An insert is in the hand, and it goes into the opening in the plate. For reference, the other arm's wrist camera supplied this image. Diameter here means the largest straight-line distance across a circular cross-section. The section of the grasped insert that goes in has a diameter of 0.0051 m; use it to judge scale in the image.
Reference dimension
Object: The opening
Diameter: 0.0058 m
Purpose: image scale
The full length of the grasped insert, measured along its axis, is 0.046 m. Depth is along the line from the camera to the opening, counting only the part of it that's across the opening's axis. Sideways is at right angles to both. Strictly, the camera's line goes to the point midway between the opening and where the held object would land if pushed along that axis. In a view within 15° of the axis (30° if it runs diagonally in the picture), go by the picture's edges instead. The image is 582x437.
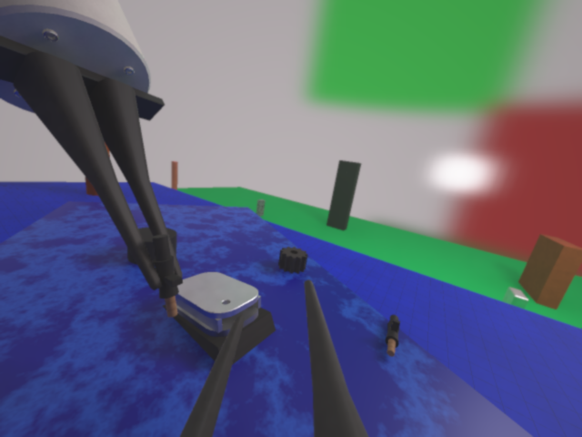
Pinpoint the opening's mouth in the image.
(226, 302)

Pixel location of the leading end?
(172, 314)

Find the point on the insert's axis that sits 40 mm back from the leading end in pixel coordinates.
(161, 246)

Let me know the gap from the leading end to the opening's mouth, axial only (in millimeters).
7.2 mm

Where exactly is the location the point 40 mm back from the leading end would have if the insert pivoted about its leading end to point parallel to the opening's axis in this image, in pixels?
(167, 245)

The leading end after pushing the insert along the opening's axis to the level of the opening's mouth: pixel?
(173, 326)

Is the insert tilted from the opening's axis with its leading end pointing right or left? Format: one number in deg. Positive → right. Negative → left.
4

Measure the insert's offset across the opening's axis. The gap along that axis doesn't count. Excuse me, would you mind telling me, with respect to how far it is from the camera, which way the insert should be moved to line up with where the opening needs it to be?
Farther from the camera

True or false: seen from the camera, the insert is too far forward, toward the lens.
True
